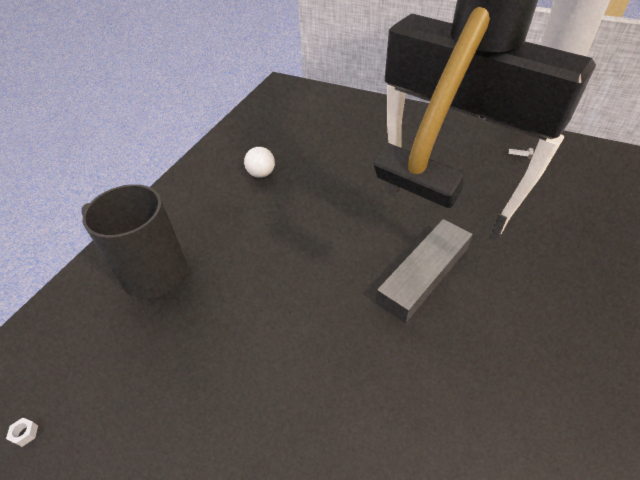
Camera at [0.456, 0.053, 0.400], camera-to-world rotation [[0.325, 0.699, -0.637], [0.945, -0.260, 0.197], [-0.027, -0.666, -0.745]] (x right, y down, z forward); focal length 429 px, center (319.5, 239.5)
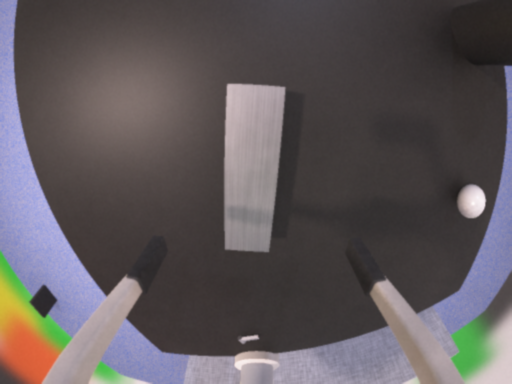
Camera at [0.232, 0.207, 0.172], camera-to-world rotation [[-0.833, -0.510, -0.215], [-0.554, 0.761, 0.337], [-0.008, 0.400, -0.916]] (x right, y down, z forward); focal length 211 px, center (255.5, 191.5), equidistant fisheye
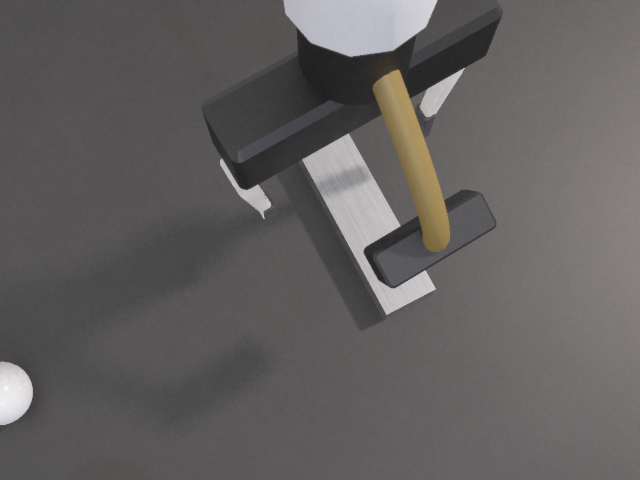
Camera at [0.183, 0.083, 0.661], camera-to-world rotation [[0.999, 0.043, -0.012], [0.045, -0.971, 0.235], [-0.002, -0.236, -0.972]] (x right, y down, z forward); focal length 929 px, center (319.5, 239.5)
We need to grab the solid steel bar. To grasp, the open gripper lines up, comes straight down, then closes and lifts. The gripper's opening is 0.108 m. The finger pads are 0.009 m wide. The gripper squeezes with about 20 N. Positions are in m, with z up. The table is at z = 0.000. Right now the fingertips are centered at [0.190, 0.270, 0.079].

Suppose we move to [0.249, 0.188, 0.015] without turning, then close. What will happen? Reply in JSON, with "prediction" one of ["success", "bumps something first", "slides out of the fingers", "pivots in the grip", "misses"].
{"prediction": "misses"}

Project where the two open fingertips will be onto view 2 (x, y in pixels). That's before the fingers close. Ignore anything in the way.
[180, 76] and [325, 76]

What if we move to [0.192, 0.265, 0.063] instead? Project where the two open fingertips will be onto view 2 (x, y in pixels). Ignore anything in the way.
[175, 224] and [341, 225]

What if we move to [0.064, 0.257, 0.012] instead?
[314, 251] and [399, 244]

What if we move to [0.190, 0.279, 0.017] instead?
[188, 207] and [313, 209]

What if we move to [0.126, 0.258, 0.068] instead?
[265, 266] and [399, 256]

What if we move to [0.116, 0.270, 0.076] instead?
[268, 290] and [398, 277]

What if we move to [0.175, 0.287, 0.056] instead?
[187, 250] and [332, 251]

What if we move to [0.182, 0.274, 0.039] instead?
[192, 221] and [331, 222]

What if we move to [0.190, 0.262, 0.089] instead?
[165, 245] and [362, 246]
